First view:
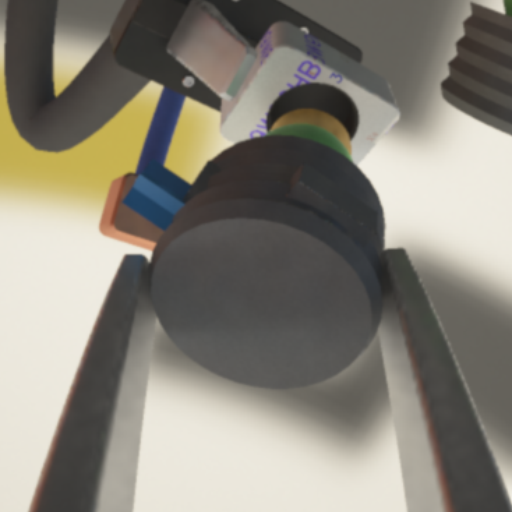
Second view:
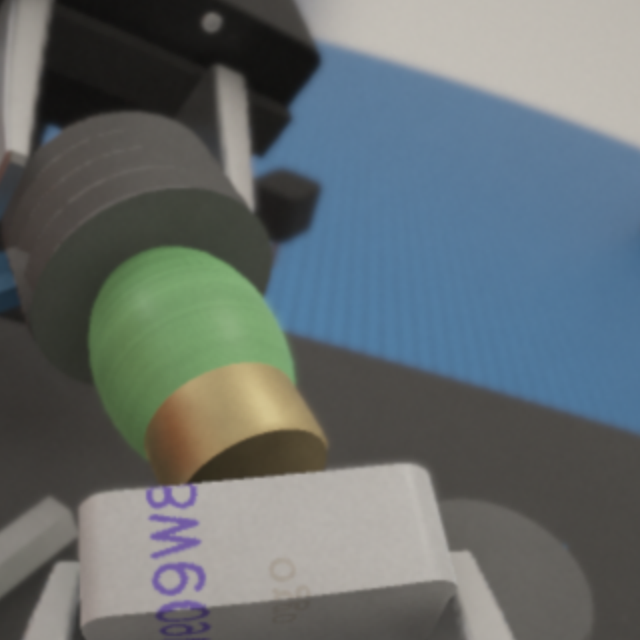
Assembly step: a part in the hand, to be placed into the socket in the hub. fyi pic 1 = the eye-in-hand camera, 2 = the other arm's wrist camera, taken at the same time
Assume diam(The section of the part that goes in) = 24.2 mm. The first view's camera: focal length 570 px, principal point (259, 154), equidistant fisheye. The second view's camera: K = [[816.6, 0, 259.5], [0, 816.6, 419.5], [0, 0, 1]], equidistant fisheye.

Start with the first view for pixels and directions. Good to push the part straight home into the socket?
Not yet. Swing the part's tail end 10.2° to the right and 13.6° further from the camera, pivoting on its tip. Move the part 1.9 mm to the right and 2.7 mm nearer to the camera. Then guide it straight in.
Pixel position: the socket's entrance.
(312, 122)
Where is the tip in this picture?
(309, 147)
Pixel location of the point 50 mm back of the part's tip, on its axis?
(278, 247)
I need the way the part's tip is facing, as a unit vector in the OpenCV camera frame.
[0.20, -0.43, 0.88]
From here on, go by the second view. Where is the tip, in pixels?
(253, 484)
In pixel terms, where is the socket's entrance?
(257, 544)
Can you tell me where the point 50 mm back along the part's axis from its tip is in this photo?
(141, 268)
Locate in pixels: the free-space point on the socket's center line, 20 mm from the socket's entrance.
(241, 426)
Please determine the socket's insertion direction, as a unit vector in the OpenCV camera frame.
[0.12, 0.82, -0.56]
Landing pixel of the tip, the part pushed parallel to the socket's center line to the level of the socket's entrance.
(260, 533)
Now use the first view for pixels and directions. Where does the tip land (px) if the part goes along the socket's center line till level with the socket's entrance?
(307, 131)
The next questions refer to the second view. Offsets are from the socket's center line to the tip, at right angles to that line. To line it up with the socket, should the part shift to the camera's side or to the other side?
the other side
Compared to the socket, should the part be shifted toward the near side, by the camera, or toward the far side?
Toward the far side, 3.3 mm.
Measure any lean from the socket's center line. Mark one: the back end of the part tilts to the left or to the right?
left
